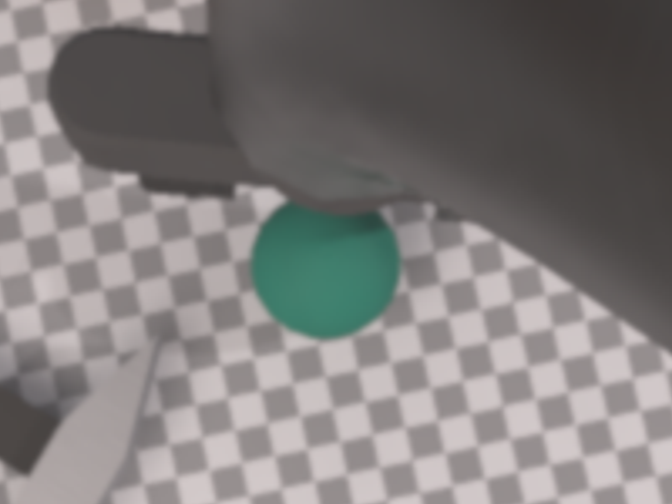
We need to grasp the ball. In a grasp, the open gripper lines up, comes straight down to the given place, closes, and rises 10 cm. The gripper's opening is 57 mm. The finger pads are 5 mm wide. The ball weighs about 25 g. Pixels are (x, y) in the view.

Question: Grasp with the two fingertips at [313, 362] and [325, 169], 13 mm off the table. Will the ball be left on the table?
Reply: No.
